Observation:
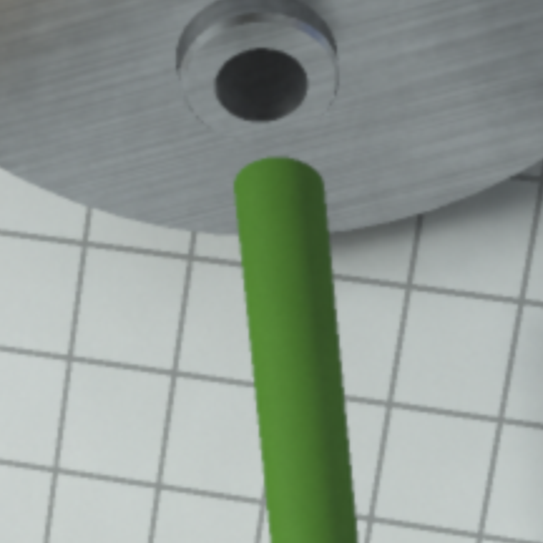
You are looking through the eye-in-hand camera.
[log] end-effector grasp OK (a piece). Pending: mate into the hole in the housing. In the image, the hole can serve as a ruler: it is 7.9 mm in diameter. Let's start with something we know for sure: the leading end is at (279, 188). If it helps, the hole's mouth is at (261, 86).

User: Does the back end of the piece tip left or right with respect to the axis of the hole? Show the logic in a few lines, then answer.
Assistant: Leading end at (279, 188)
20 mm back along its center line: (303, 431)
If it were straight, that would be at (319, 428)
The difference has a component of 16.5 px left
At about 11.6 px/mm, that's 16.5 / 11.6 = 1.4 mm
Its back end leans asin(1.4 / 20) = 4° that way, so its leading end points right
=> left

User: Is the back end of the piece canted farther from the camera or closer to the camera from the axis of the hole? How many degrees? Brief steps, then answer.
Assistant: If it were straight, the piece would be seen about 57° from end-on
It's seen about 58° from end-on
Its back end leans 58 - 57 = 1° farther from the camera, so its leading end points closer to the camera
=> farther, 1 degree
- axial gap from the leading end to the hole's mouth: 8.2 mm
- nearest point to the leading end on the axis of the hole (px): (278, 188)
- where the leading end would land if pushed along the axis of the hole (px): (262, 87)
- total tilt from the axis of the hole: 4 degrees
